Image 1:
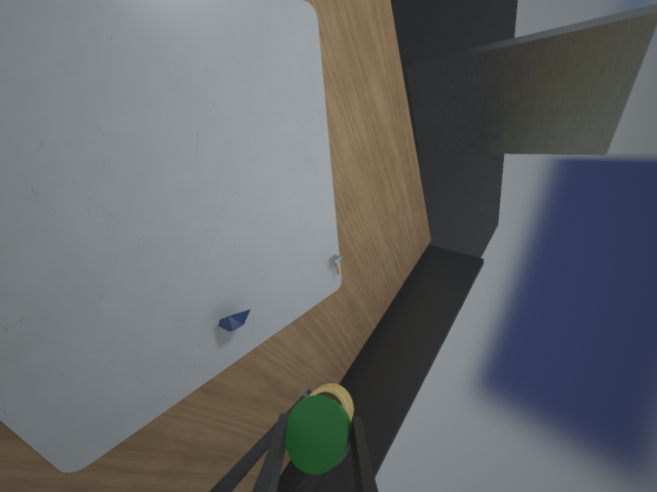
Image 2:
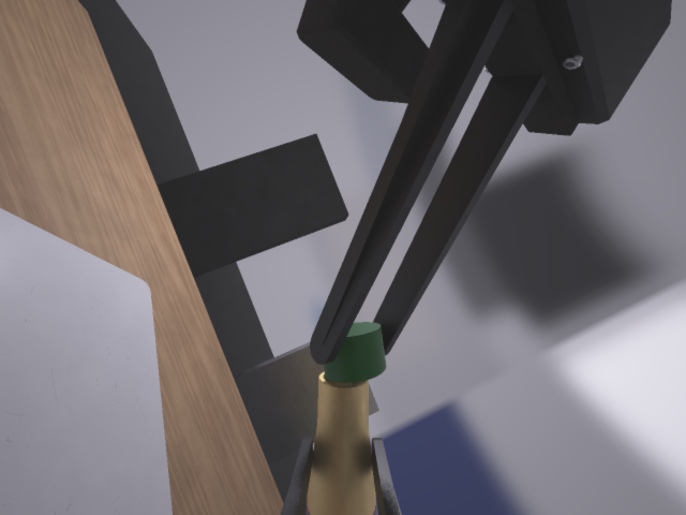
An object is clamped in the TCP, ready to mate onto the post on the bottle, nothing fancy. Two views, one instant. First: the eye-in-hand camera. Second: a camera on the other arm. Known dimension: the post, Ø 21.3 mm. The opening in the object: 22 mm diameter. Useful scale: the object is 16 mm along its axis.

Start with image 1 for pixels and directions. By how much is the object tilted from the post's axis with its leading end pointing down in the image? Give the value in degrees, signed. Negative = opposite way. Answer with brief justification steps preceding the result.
Leading end at (324, 431)
10 mm back along its center line: (319, 431)
If it were straight, that would be at (321, 434)
The difference has a component of 2.8 px up in the image
At about 2.98 px/mm, that's 2.8 / 2.98 = 0.9 mm
Its back end leans asin(0.9 / 10) = 5° that way, so its leading end points down in the image
Answer: +5
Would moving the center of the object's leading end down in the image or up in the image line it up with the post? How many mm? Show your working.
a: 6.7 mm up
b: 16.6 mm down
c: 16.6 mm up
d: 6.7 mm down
Leading end at (324, 431), post at (325, 412)
Gap along the axis ≈ 4.5 mm
Pushed straight on, it lands at (324, 430)
Its miss has a component of 17.4 px down in the image
Scale that way ≈ 2.58 px/mm
Offset = 17.4 / 2.58 = 6.7 mm
Answer: a
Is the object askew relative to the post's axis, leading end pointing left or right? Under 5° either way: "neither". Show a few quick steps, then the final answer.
Leading end at (324, 431)
10 mm back along its center line: (319, 431)
If it were straight, that would be at (321, 434)
The difference has a component of 3.0 px left
At about 2.42 px/mm, that's 3.0 / 2.42 = 1.2 mm
Its back end leans asin(1.2 / 10) = 7° that way, so its leading end points right
Answer: Right
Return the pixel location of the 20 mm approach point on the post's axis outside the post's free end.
(321, 415)
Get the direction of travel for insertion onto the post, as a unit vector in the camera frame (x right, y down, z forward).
[0.06, 0.50, 0.86]
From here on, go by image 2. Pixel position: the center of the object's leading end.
(355, 369)
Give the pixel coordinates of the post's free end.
(343, 376)
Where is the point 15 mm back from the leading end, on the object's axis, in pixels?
(350, 332)
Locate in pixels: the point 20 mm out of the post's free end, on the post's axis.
(344, 328)
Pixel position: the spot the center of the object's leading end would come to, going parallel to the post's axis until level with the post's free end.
(355, 381)
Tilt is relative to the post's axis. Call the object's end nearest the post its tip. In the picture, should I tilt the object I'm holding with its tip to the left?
Yes
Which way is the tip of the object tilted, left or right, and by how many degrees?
Right, 9 degrees
